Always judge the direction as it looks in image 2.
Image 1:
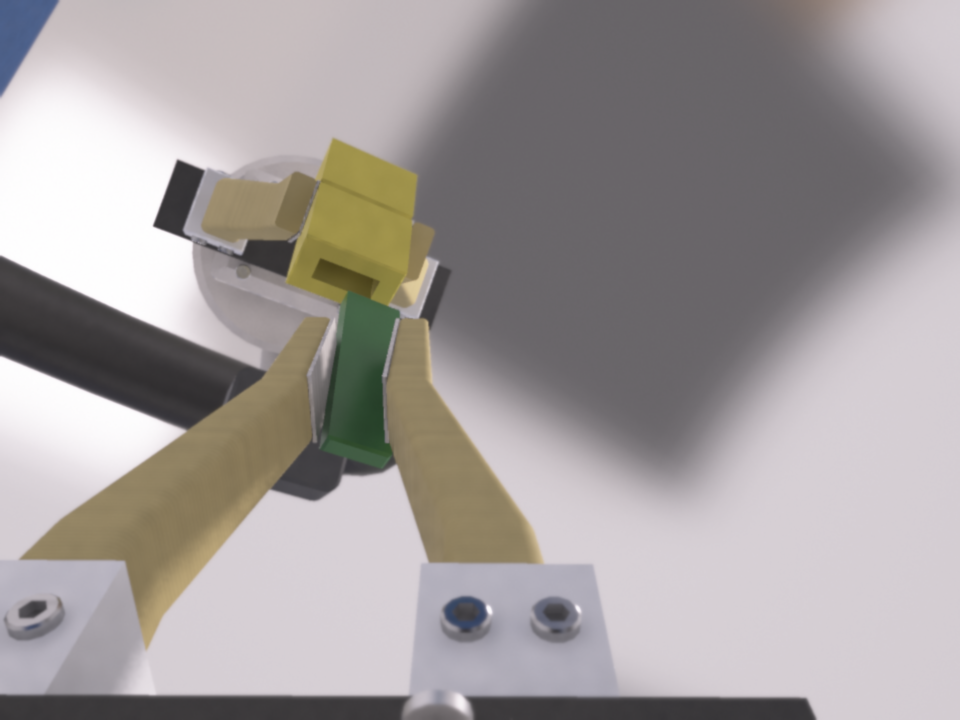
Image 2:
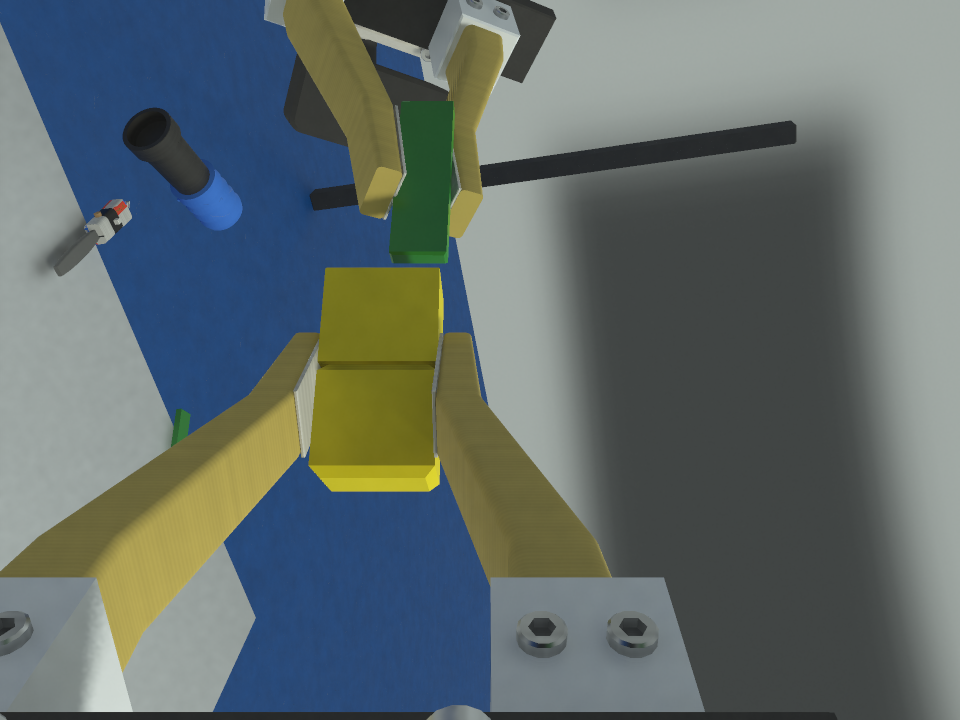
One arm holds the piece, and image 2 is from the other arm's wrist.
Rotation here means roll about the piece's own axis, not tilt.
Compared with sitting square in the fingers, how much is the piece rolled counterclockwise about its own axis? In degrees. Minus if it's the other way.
28.0
